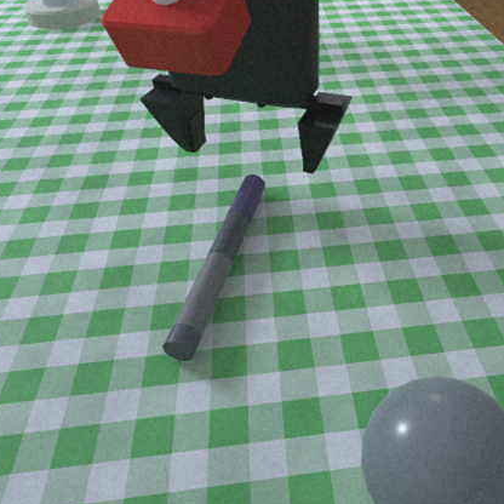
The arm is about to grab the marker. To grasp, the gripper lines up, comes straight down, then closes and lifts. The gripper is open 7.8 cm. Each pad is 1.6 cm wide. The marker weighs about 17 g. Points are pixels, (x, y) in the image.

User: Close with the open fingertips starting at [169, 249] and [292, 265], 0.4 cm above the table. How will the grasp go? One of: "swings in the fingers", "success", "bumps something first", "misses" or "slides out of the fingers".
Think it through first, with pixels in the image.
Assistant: Way in: clear.
The fingers overlap it by 1.2 cm from their tips.
Width at the pads: 1.5 cm
Once gripped, the pads press on it head-on.
Weight: about 17 g
Center of mass: [223, 252], 0.0 cm horizontally from the middle of where it's gripped
The pads can hold that.
Answer: success
